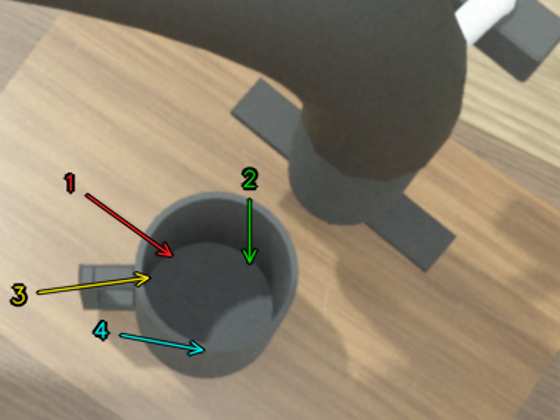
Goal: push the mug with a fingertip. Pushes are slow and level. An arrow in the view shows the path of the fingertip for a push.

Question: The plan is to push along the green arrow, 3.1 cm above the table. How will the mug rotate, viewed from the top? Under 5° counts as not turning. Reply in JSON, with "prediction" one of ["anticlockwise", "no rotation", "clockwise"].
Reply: {"prediction": "clockwise"}
